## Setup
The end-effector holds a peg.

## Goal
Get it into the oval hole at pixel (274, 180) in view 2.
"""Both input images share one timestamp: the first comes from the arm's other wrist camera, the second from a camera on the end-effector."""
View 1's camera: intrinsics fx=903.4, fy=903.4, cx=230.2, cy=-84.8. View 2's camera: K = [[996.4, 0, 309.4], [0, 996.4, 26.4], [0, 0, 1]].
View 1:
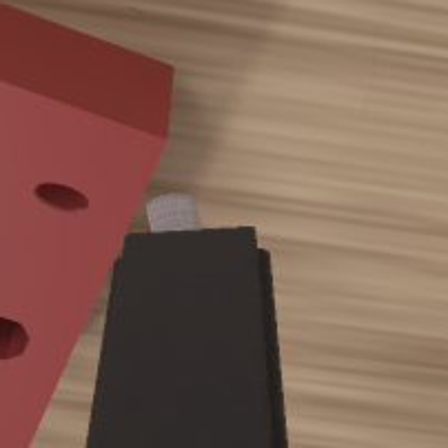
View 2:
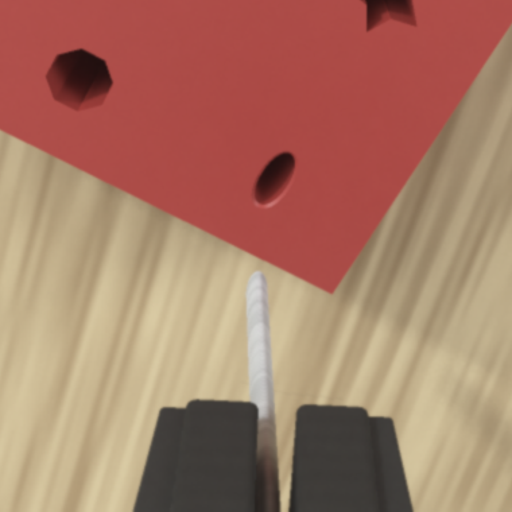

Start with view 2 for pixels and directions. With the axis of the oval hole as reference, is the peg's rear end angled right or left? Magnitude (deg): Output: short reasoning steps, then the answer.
Tip at [256, 292]
30 mm back along its center line: [266, 489]
If it were straight, that would be at [247, 450]
The difference has a component of 20.1 px right
At about 9.46 px/mm, that's 20.1 / 9.46 = 2.1 mm
Its rear end leans asin(2.1 / 30) = 4° that way, so its tip points left
Answer: 4° right
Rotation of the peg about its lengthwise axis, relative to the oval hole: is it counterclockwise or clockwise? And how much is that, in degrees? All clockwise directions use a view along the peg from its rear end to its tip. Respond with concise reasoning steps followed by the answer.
Across its tip, its midline runs from [246, 292] to [267, 292]
Matched to the oval hole, that would run from [247, 288] to [265, 295]
So it's rolled about 26° counterclockwise
Answer: 26° counterclockwise
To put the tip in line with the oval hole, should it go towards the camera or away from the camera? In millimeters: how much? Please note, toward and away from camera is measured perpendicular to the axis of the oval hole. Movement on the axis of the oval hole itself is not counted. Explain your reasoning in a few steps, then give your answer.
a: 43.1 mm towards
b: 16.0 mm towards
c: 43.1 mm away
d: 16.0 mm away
View 2: tip at [256, 292], oval hole at [274, 180]
View 1: tip at [170, 202], oval hole at [62, 198]
Let g be the gap along the axis, d the offset away from view 2's camera, and s the offset to the right in view 2
s ≈ -1.7 mm
In view 2 it looks 14.8 mm out along the axis: 0.44 g + 0.9 d + 0.01 s = 14.8
In view 1 it looks -2.7 mm out along the axis: 0.58 g - 0.28 d - 0.76 s = -2.7
Solving: g = 0.9 mm, d = 16.0 mm
Answer: b
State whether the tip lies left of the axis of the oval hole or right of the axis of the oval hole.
left
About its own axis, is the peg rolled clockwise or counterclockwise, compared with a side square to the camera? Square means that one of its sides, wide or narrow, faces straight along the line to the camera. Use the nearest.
clockwise
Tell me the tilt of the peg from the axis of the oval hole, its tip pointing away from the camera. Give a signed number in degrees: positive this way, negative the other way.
-10
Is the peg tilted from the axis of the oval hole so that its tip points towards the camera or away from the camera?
towards
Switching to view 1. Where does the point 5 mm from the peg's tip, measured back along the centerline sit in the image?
[174, 220]
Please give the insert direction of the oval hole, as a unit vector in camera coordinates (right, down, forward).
[-0.02, -0.30, 0.95]
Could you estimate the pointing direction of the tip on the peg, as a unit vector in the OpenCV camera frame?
[-0.19, -0.21, 0.96]
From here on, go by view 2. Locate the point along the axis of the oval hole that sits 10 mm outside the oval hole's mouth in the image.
[273, 217]
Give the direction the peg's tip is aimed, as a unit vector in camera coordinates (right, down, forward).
[-0.08, -0.47, 0.88]
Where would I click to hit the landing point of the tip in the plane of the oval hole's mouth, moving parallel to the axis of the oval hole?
[257, 288]
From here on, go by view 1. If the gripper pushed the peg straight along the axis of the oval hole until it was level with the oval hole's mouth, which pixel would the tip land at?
[170, 199]
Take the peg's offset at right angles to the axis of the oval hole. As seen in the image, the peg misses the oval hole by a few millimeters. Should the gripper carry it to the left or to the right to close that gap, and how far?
To the left, 16.0 mm
